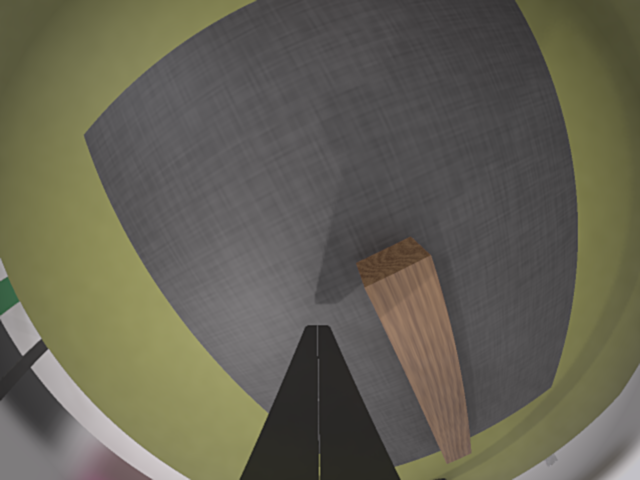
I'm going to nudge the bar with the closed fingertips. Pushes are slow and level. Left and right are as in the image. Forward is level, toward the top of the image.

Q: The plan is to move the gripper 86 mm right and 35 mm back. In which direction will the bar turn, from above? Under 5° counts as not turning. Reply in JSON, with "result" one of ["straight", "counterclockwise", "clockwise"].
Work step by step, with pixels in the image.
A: The push goes from (317, 327) to (460, 361).
In the image, it goes mostly right.
The center of mass is at (442, 403).
The push's line passes above the center of mass.
Pushing right, above the center of mass, turns it clockwise.
Answer: {"result": "clockwise"}

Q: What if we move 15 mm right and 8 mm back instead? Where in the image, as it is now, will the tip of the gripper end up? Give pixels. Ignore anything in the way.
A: (348, 340)
